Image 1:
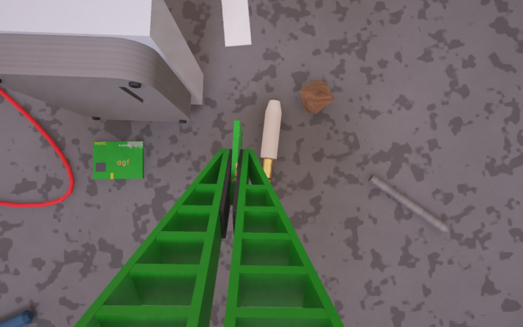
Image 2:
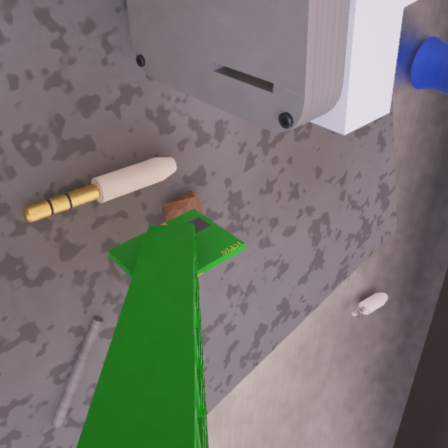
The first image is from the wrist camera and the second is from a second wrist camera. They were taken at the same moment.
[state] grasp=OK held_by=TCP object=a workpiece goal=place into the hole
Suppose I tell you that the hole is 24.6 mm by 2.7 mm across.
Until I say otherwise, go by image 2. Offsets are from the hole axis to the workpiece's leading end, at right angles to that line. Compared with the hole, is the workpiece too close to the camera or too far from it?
Too far
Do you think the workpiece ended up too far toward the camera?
No
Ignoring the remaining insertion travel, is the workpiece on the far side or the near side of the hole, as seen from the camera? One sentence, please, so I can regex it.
It is on the far side.
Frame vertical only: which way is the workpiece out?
Toward the bottom
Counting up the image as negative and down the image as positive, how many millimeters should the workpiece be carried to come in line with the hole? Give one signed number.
-36.9 mm
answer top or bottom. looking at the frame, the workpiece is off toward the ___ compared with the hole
bottom
